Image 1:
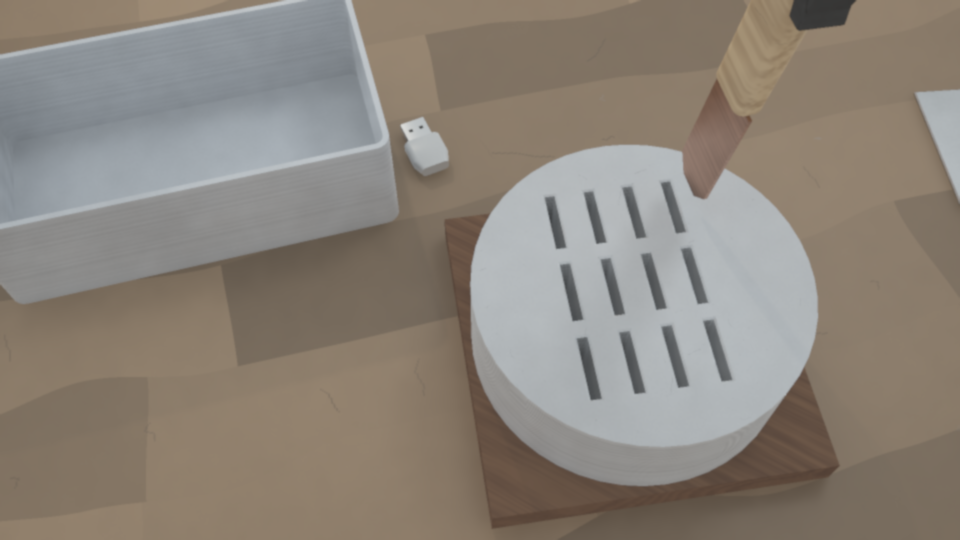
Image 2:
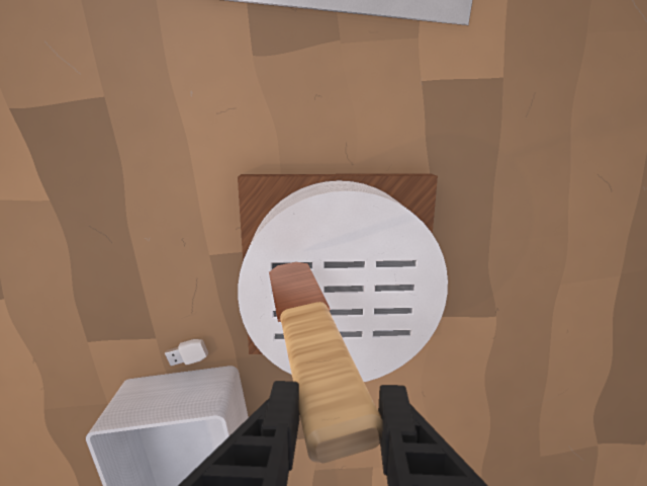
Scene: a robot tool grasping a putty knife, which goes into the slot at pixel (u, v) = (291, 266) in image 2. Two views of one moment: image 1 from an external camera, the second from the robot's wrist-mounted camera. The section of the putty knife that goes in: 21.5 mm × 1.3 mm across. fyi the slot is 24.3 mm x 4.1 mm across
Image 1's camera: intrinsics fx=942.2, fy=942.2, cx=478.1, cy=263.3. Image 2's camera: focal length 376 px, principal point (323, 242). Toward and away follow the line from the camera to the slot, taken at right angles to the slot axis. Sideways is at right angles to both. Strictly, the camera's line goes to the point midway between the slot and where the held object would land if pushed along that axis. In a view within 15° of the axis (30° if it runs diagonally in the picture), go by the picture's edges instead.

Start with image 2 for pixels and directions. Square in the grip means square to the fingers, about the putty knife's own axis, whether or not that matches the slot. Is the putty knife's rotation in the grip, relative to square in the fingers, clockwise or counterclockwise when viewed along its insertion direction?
Counterclockwise
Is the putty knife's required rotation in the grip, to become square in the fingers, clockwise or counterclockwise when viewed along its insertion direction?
Clockwise
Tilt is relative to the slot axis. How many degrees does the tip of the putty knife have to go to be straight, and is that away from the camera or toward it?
1.9°, toward the camera
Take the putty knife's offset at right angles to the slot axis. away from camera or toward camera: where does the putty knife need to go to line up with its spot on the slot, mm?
away from camera, 4.8 mm
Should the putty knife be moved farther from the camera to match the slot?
Yes
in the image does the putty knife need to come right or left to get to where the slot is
right
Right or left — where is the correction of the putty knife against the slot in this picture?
Right
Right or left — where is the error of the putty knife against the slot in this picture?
Left
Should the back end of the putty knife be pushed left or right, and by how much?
Left, 8.2°
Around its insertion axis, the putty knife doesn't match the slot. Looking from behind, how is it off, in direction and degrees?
Counter-clockwise by 8.7°
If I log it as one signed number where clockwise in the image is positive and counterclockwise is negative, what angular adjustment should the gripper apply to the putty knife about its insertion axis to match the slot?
8.7°
